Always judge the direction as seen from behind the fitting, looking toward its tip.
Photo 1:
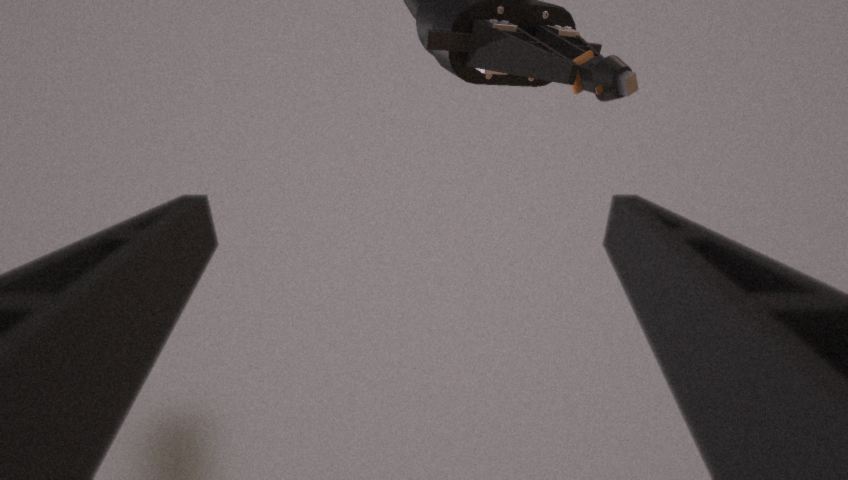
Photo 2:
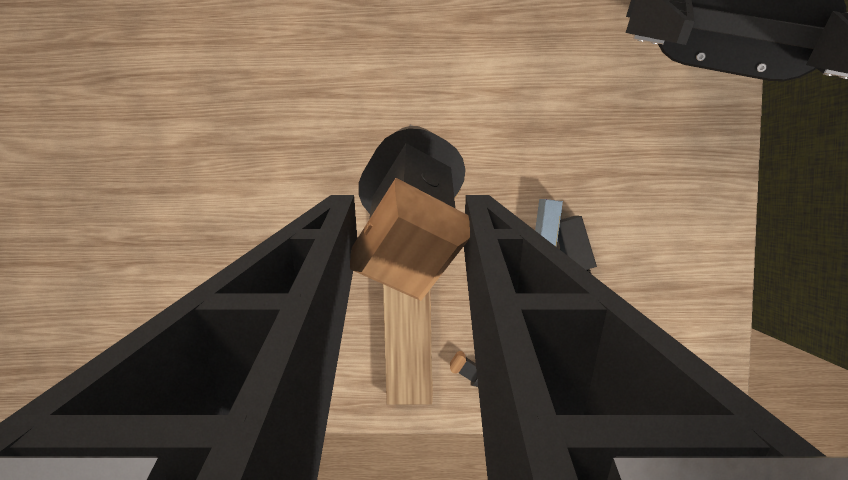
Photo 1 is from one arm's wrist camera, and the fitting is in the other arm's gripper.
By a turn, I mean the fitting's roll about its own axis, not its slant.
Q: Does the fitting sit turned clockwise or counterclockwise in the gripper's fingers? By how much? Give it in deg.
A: clockwise, 31°
